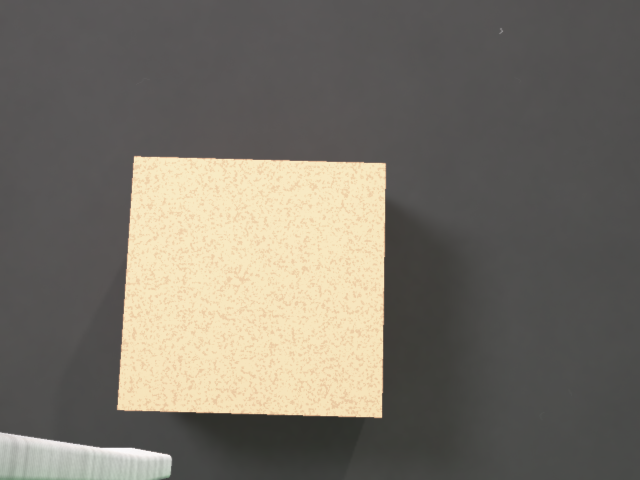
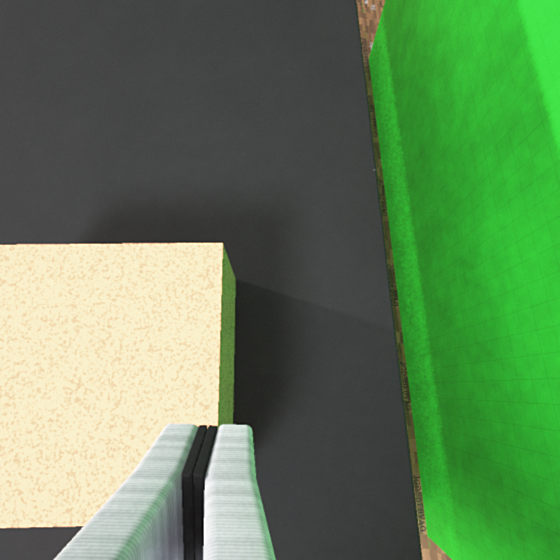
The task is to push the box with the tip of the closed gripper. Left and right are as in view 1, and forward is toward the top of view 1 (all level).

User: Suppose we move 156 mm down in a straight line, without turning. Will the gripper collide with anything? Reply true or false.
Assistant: true
